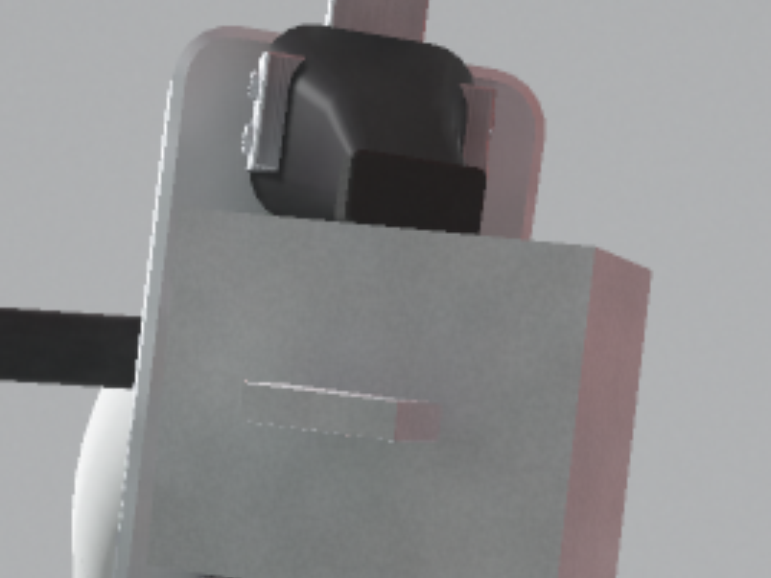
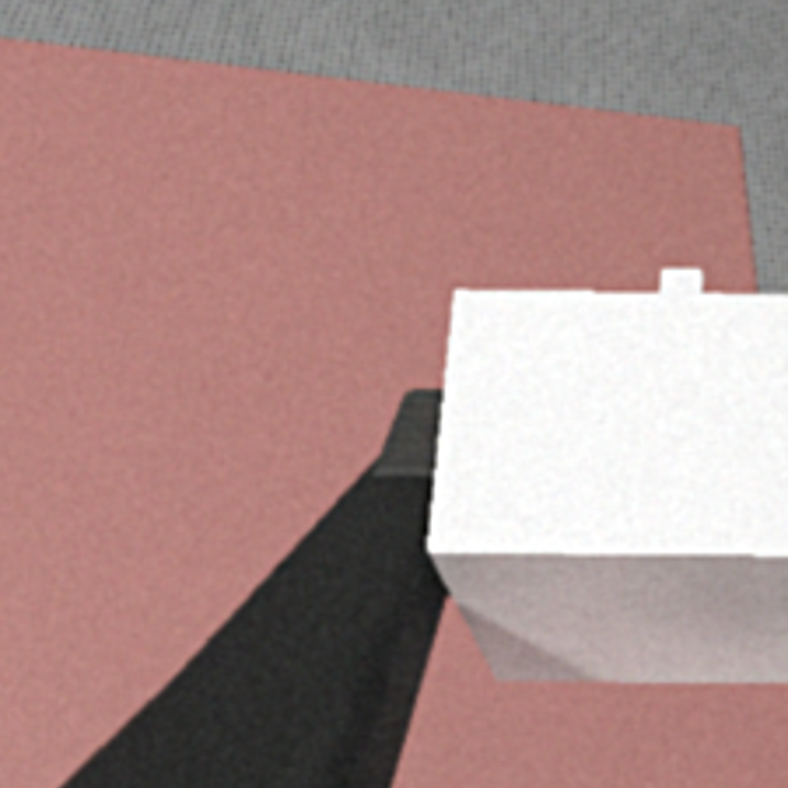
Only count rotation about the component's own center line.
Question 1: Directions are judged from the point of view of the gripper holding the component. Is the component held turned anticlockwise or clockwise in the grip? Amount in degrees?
2° clockwise
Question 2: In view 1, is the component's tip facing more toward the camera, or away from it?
toward
